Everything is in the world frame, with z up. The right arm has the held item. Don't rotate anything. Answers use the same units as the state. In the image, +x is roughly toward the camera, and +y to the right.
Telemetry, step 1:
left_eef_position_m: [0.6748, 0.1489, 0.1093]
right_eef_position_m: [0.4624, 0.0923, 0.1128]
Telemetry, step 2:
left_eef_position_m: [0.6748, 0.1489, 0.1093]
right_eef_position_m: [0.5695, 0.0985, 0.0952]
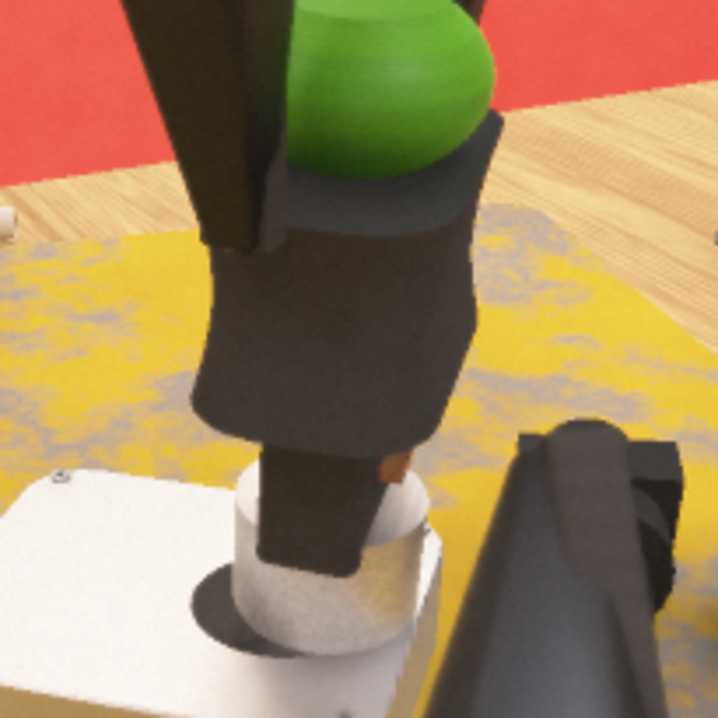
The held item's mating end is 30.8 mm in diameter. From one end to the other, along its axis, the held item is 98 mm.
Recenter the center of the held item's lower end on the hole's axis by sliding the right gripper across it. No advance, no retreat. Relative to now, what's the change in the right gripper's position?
[-0.0001, -0.0070, 0.0000]
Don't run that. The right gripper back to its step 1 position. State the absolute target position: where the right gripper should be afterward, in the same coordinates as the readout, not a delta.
[0.4624, 0.0923, 0.1128]
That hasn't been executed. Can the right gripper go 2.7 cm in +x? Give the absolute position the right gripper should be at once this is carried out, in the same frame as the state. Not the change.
[0.5965, 0.0985, 0.0952]
